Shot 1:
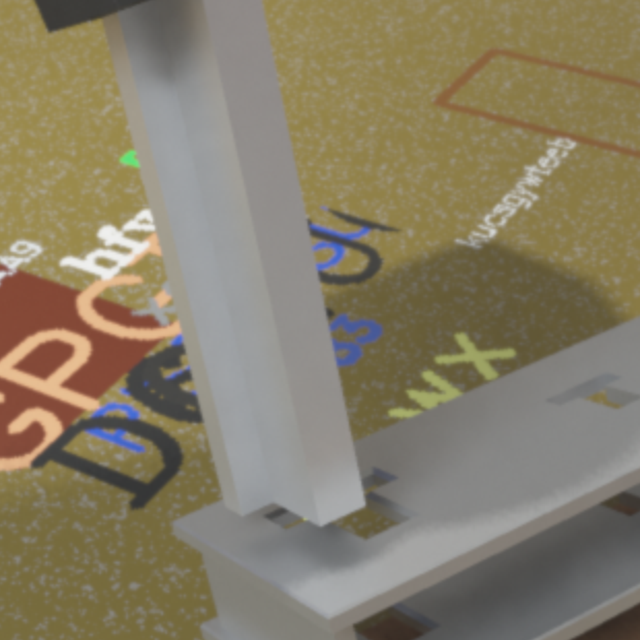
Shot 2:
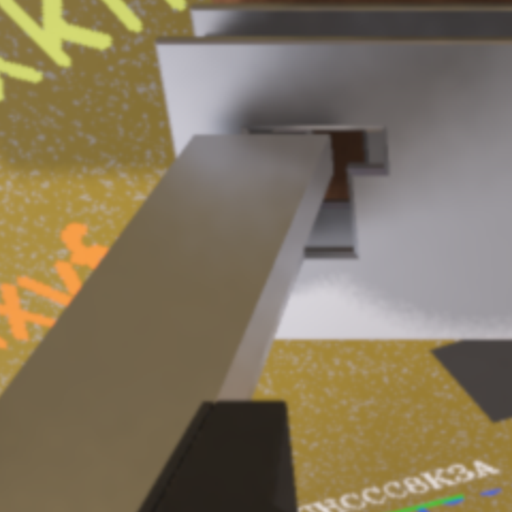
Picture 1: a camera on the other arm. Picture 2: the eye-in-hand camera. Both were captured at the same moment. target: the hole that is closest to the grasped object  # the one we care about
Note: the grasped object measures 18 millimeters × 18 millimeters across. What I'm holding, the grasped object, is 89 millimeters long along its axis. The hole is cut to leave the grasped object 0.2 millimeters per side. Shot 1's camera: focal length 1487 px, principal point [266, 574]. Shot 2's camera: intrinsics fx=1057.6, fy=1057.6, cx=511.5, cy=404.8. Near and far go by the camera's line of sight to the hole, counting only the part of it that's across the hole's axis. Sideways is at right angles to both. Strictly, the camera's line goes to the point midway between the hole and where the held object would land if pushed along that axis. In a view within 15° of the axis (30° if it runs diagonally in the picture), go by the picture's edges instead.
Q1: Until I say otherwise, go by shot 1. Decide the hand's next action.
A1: Move the grasped object 6.0 mm right and 1.9 mm to the far side. Then guide it straight in.
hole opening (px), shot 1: [354, 508]
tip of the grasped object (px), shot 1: [309, 499]
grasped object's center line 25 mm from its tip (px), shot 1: [271, 332]
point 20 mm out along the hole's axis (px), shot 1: [327, 378]
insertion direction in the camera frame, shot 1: [0.21, 0.87, 0.45]
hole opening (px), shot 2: [320, 194]
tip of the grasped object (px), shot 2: [270, 197]
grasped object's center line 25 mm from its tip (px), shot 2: [230, 280]
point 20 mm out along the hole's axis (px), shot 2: [296, 256]
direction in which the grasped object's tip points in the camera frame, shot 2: [0.00, -0.55, 0.83]
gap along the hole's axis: 3.8 mm
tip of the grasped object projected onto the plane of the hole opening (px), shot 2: [275, 187]
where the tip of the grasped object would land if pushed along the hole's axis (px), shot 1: [314, 522]
